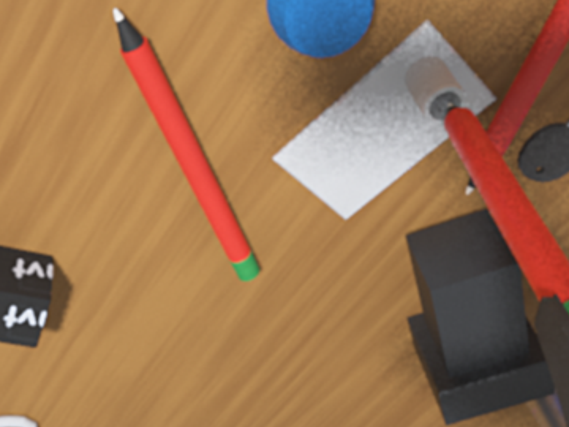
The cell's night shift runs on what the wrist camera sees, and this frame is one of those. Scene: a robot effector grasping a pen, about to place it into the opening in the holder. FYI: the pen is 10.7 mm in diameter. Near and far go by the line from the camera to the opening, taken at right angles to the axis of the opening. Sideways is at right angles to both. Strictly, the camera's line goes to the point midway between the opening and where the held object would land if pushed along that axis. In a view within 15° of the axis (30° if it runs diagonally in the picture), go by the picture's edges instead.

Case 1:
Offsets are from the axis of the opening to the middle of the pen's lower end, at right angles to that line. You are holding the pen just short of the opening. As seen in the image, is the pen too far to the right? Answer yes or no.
Yes
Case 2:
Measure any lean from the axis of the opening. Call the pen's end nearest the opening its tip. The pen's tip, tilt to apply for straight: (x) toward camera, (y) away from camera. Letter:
x
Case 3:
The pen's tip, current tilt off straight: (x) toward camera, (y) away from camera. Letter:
y
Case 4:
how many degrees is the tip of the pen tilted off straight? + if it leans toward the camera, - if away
-8.5°
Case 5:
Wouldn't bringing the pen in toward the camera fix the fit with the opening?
No
